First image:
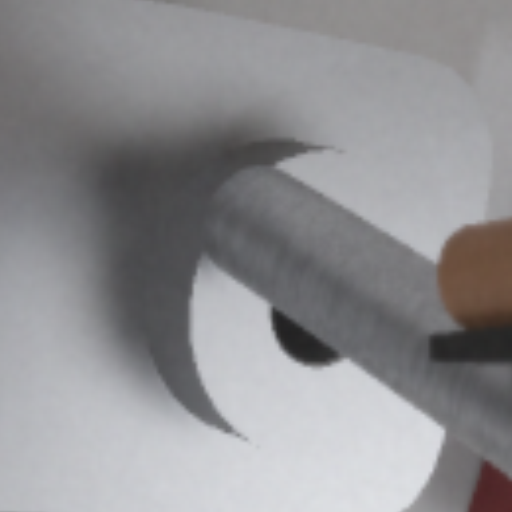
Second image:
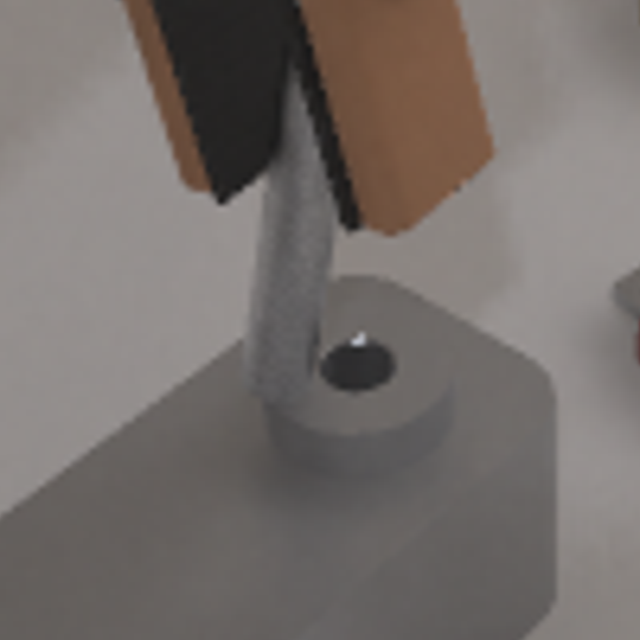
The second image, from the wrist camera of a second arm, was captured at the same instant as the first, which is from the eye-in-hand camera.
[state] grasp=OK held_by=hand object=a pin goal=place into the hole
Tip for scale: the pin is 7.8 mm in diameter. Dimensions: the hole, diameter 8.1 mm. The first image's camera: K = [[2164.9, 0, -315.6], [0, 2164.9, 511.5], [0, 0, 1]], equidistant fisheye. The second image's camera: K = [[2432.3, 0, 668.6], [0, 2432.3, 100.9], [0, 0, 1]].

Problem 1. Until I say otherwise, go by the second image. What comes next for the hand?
Swing the pin's rear end 9° left and 7° away from the camera, pivoting on its tip. Shift the pin 8.8 mm right and 1.3 mm away from the camera. Then push it straight in.
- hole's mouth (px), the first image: [323, 305]
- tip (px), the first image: [253, 221]
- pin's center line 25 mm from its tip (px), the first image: [476, 368]
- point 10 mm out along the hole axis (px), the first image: [408, 331]
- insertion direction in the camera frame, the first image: [-0.30, -0.25, 0.92]
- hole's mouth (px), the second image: [358, 364]
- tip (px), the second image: [276, 375]
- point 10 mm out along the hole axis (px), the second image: [352, 296]
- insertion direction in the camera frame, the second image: [-0.02, 0.80, 0.61]
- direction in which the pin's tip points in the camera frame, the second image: [-0.20, 0.72, 0.66]
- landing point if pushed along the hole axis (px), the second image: [277, 381]
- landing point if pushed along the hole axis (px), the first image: [246, 219]
